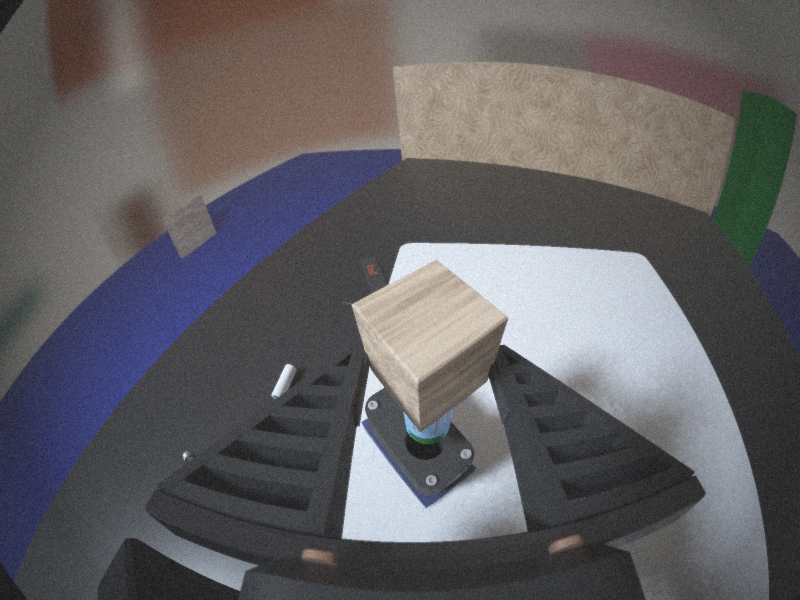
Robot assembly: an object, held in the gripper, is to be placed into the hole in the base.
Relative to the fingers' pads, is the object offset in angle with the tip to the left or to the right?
Right

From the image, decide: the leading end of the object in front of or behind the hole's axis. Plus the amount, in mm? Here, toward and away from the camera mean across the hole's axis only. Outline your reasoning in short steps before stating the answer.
Tip at [427, 425], hole at [425, 440]
Gap along the axis ≈ 14.0 mm
Pushed straight in, it lands at [426, 434]
Its miss has a component of 6.3 px away from the viewer
Scale that way ≈ 1.96 px/mm
Offset = 6.3 / 1.96 = 3.2 mm
So: Behind, 3.2 mm

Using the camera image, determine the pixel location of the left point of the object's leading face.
[411, 423]

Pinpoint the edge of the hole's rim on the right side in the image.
[445, 443]

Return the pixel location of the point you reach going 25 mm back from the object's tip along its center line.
[428, 403]

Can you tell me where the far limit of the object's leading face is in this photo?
[430, 409]

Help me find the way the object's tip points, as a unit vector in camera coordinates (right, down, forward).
[0.04, 0.68, 0.73]

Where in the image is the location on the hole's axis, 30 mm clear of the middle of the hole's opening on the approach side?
[428, 419]

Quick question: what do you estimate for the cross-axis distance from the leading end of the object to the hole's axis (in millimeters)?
3.2 mm
